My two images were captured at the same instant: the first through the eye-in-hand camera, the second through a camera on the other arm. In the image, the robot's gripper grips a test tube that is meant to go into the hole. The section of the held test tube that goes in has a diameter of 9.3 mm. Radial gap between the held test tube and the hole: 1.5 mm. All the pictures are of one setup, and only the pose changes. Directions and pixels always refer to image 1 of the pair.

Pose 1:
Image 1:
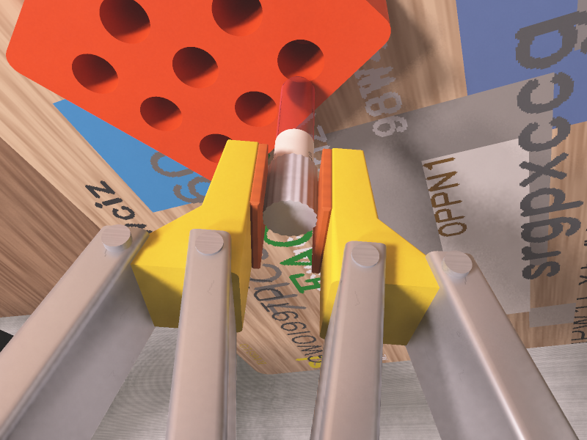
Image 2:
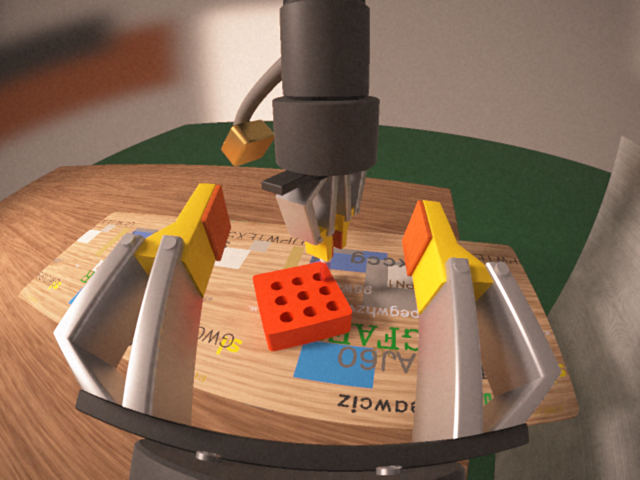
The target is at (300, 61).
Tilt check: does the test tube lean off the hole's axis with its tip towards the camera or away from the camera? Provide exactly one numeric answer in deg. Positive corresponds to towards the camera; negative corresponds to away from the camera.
0
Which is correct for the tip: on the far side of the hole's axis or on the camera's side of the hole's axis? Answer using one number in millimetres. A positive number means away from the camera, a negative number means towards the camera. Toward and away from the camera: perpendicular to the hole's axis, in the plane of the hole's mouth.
+7.9
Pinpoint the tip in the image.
(298, 89)
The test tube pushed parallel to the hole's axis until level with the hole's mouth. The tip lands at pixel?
(298, 87)
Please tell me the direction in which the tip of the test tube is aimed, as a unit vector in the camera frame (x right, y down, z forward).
[0.04, -0.76, 0.65]
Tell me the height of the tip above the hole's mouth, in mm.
0.9 mm

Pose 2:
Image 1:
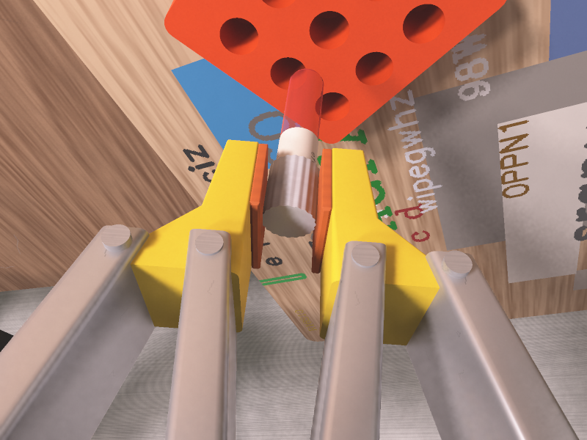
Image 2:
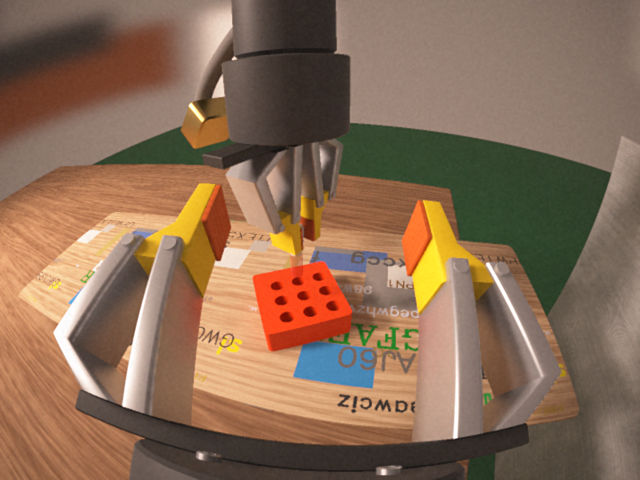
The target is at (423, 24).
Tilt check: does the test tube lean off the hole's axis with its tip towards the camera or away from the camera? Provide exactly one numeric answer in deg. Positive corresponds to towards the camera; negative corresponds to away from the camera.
+4
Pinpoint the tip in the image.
(306, 81)
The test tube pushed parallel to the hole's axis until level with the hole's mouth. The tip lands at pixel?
(310, 28)
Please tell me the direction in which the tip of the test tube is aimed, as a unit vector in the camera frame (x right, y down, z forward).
[0.10, -0.81, 0.58]
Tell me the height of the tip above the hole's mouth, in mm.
28.7 mm

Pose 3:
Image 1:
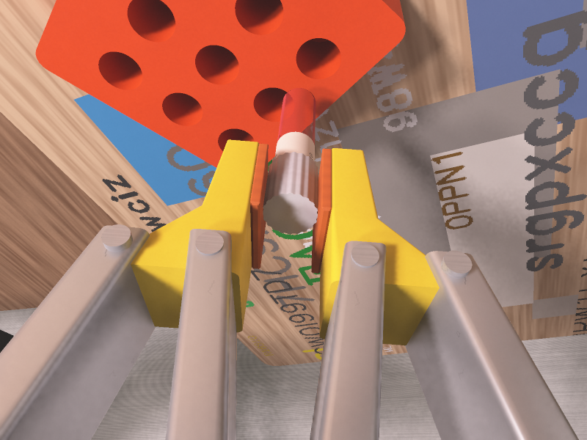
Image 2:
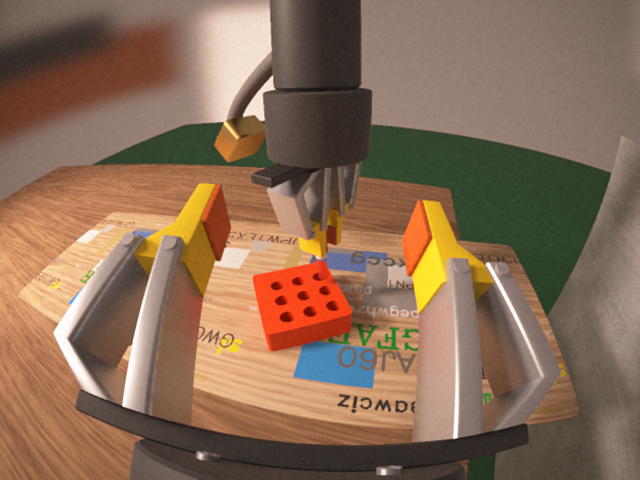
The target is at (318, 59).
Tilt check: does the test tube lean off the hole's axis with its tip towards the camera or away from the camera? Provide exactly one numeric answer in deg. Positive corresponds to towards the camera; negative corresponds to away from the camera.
-7
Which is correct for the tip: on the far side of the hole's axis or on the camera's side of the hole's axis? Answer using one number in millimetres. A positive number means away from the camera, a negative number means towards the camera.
+9.2
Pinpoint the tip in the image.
(299, 101)
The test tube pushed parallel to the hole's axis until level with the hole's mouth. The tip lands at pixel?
(300, 87)
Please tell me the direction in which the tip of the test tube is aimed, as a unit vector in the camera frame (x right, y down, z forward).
[0.05, -0.69, 0.72]
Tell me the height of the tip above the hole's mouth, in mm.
6.8 mm

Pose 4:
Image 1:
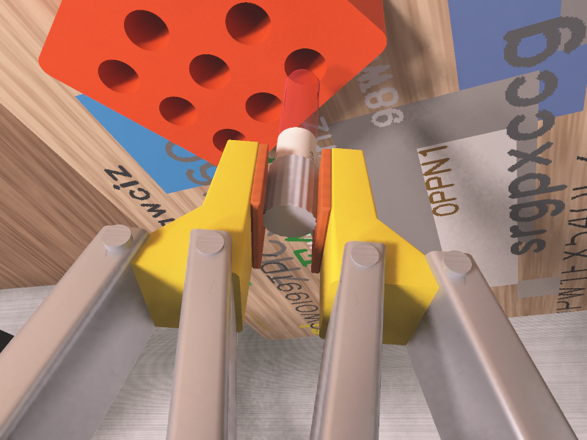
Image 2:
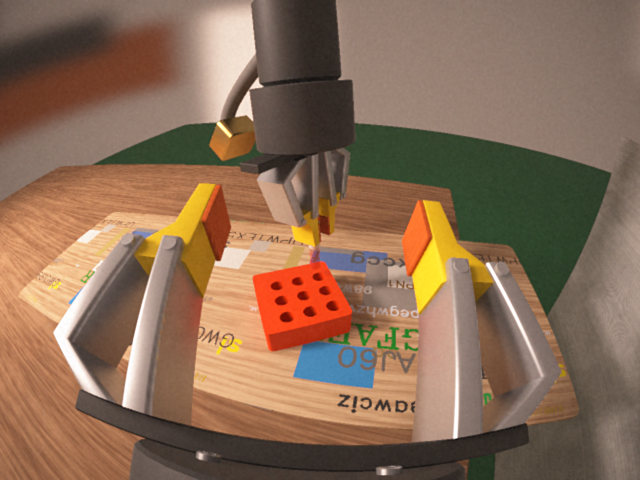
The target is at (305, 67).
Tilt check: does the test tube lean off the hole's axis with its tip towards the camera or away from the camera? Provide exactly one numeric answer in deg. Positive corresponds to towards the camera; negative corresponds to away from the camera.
0
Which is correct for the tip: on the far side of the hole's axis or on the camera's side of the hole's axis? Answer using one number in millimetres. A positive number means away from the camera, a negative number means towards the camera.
-3.3
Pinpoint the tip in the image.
(302, 82)
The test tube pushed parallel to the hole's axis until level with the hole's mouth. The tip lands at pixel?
(304, 57)
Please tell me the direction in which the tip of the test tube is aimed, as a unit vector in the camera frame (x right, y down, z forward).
[0.07, -0.81, 0.59]
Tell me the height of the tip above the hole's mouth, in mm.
11.2 mm

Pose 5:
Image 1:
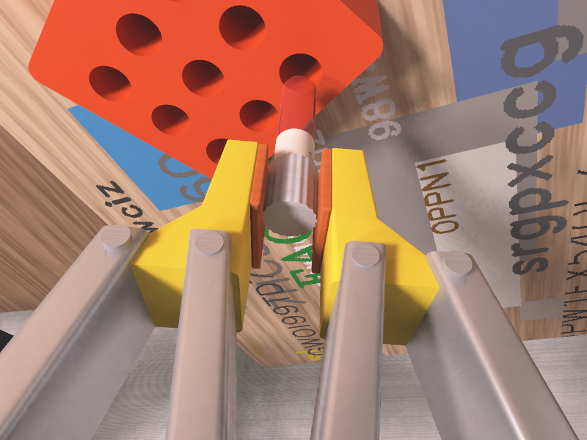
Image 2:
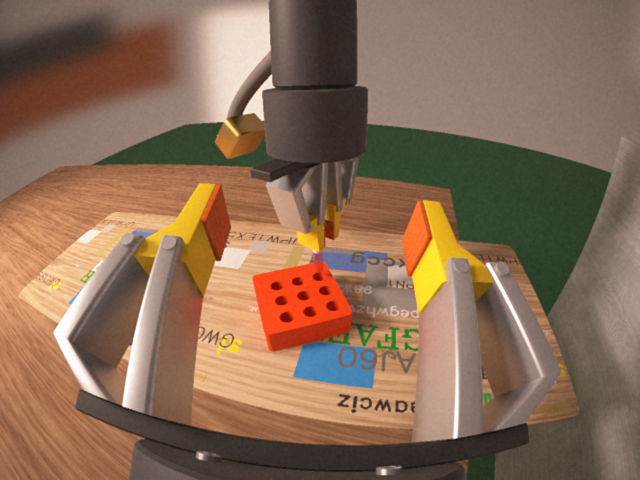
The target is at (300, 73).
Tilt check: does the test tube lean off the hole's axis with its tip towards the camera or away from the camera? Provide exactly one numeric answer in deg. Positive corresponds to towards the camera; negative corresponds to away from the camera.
0
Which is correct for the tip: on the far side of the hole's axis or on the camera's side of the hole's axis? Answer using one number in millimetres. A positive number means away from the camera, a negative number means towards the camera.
0.0
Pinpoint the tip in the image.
(299, 89)
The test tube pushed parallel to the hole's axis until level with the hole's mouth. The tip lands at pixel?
(300, 73)
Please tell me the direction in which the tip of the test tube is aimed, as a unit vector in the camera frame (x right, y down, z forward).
[0.05, -0.77, 0.64]
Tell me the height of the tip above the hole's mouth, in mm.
7.6 mm
